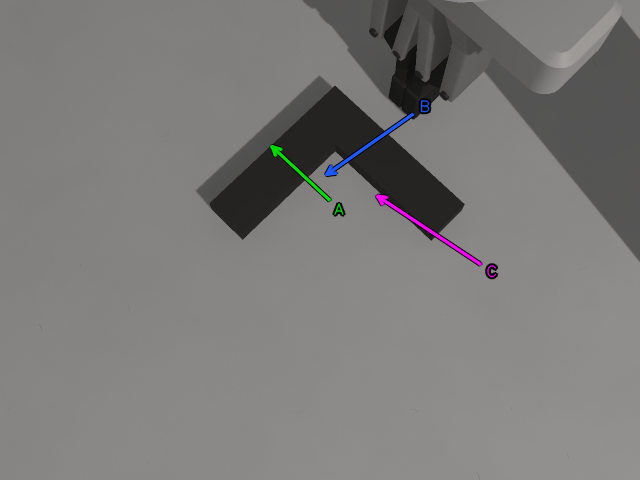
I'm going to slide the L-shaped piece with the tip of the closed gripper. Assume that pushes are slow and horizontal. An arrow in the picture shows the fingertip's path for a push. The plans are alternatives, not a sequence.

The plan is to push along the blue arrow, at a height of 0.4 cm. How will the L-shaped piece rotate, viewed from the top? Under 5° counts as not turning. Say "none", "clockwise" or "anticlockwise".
none

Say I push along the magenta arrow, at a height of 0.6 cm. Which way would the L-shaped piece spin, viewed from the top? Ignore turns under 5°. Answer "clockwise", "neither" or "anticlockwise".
neither
